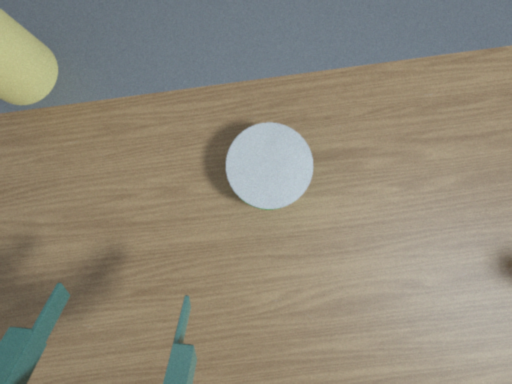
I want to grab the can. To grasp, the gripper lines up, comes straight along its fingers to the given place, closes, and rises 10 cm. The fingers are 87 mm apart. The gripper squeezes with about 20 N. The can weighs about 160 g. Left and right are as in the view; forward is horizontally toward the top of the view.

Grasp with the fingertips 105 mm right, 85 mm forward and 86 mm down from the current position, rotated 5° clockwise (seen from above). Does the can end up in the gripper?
Yes

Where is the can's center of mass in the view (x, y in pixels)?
[268, 168]
